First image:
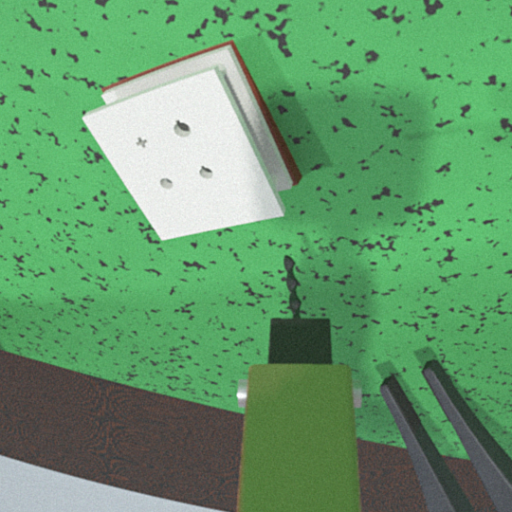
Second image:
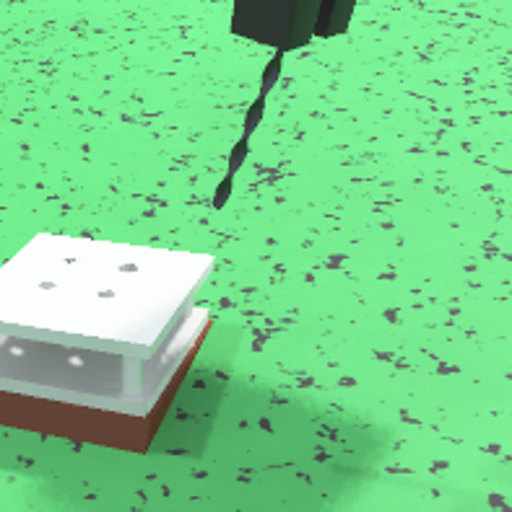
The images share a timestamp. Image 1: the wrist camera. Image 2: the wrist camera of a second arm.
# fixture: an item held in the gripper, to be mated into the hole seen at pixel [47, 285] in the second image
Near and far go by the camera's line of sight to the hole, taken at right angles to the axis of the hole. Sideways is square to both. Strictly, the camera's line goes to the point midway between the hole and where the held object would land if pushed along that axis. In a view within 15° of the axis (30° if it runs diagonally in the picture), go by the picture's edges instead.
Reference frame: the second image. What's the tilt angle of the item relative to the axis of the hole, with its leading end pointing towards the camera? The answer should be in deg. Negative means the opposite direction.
-3

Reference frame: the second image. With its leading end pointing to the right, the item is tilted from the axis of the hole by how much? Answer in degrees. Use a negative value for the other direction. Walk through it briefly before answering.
Leading end at [216, 207]
20 mm back along its center line: [256, 110]
If it were straight, that would be at [226, 104]
The difference has a component of 29.3 px to the right
At about 5.37 px/mm, that's 29.3 / 5.37 = 5.5 mm
Its tail end leans asin(5.5 / 20) = 16° that way, so its leading end points to the left
So: -16

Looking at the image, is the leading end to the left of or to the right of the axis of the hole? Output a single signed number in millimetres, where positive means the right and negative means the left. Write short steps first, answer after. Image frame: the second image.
Leading end at [216, 207], hole at [47, 285]
Gap along the axis ≈ 29.2 mm
Pushed straight in, it lands at [203, 338]
Its miss has a component of 158.6 px to the right
Scale that way ≈ 4.39 px/mm
Offset = 158.6 / 4.39 = 36.1 mm
So: 36.1

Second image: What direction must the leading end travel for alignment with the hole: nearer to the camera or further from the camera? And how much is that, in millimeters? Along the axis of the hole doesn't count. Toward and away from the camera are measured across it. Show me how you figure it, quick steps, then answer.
The second image: leading end at [216, 207], hole at [47, 285]
The first image: leading end at [288, 258], hole at [166, 183]
Let g be the gap along the axis, d the offset away from the second image's camera, and s the offset to the right in the second image
s ≈ 36.1 mm
In the second image it looks 15.3 mm out along the axis: 0.92 g + 0.39 d - 0.03 s = 15.3
In the first image it looks 38.1 mm across the axis (right is positive): -0.93 d + 0.37 s = 38.1
Solving: g = 29.1 mm, d = -26.6 mm
So: 26.6 mm further
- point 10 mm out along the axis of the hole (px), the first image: [156, 202]
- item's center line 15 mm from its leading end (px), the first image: [294, 294]
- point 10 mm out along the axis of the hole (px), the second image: [47, 245]
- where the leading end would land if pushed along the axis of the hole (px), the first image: [304, 192]

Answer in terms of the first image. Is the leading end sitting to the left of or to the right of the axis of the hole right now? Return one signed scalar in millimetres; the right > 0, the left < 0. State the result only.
41.6
